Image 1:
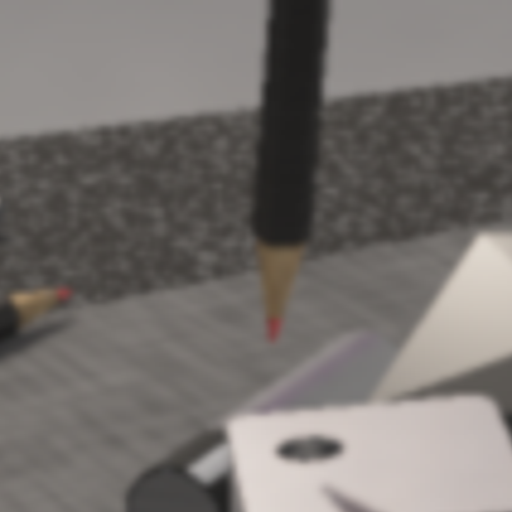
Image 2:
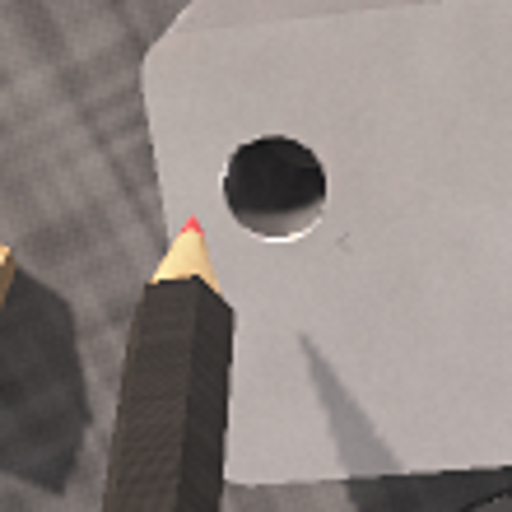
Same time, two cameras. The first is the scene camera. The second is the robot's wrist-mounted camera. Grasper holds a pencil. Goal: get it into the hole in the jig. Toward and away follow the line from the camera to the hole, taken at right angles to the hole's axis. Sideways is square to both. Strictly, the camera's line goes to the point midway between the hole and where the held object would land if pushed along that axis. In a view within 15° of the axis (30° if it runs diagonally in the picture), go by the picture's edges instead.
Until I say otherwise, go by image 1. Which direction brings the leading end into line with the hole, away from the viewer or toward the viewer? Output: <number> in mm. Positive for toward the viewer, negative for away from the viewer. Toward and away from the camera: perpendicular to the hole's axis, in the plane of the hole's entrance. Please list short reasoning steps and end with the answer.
Image 1: leading end at [272, 340], hole at [310, 448]
Image 2: leading end at [193, 221], hole at [274, 188]
Let g be the gap along the axis, d the offset away from image 1's camera, and s the offset to the right in image 1
s ≈ -4.4 mm
In image 1 it looks 15.0 mm out along the axis: 0.93 g + 0.37 d = 15.0
In image 2 it looks 5.5 mm out along the axis: 0.32 g - 0.82 d - 0.48 s = 5.5
Solving: g = 15.4 mm, d = 1.9 mm
Answer: +1.9
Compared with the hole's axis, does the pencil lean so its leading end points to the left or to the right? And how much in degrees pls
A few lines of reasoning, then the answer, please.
Leading end at [272, 340]
30 mm back along its center line: [288, 144]
If it were straight, that would be at [262, 130]
The difference has a component of 25.5 px to the right
At about 7.47 px/mm, that's 25.5 / 7.47 = 3.4 mm
Its back end leans asin(3.4 / 30) = 7° that way, so its leading end points to the left
Answer: Left, 7°
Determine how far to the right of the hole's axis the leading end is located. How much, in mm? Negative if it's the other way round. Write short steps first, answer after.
Leading end at [272, 340], hole at [310, 448]
Gap along the axis ≈ 15.4 mm
Pushed straight in, it lands at [277, 446]
Its miss has a component of 32.4 px to the left
Scale that way ≈ 7.28 px/mm
Offset = 32.4 / 7.28 = 4.5 mm
Answer: -4.5
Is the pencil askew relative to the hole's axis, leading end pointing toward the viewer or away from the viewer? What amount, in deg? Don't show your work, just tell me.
Away, 10°
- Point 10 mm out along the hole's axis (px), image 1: [306, 380]
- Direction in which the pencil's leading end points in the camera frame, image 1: [-0.11, 0.92, 0.37]
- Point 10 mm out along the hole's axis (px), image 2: [257, 222]
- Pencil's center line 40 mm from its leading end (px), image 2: [162, 494]
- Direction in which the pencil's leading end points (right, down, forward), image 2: [0.02, -0.59, 0.81]
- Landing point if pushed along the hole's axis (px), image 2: [224, 170]
